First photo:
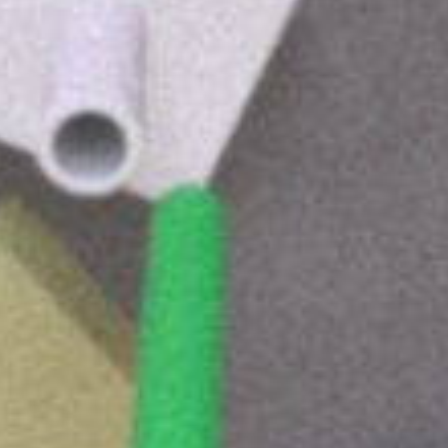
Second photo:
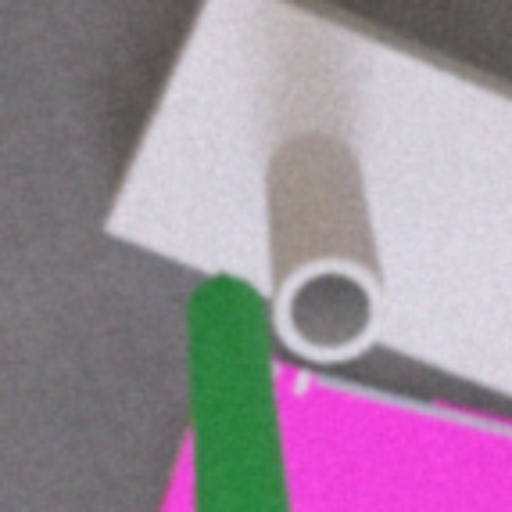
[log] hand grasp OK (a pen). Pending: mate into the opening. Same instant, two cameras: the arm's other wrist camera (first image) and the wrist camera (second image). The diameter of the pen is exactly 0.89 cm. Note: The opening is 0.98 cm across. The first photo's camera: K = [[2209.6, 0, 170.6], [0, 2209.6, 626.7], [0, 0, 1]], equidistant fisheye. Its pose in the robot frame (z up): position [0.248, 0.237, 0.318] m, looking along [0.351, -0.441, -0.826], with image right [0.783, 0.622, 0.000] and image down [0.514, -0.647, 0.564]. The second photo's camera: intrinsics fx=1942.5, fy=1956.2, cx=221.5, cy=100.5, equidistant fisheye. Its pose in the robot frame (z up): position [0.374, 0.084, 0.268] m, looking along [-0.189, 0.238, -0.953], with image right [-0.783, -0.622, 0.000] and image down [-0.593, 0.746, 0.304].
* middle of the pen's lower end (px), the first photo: x=190, y=182
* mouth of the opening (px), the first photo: x=89, y=146
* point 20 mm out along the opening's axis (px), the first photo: x=83, y=208
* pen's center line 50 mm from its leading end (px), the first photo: x=179, y=361
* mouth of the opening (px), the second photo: x=330, y=310
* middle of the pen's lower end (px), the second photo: x=222, y=272
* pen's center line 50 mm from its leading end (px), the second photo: x=240, y=478
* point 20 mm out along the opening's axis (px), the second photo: x=339, y=385
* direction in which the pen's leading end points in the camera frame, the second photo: [-0.03, -0.31, 0.95]
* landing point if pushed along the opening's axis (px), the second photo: x=222, y=272
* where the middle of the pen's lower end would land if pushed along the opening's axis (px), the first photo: x=190, y=181
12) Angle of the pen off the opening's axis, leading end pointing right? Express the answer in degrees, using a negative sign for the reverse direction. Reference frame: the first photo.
2
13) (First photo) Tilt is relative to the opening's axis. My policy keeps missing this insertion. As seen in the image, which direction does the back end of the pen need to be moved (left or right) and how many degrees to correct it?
Right, 2 degrees
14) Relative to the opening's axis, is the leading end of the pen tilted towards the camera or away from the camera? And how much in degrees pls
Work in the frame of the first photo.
0 degrees
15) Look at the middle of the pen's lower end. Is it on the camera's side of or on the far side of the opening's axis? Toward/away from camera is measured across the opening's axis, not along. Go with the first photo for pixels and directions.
far side
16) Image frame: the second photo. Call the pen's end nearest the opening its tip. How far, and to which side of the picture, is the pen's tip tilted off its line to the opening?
2° to the left
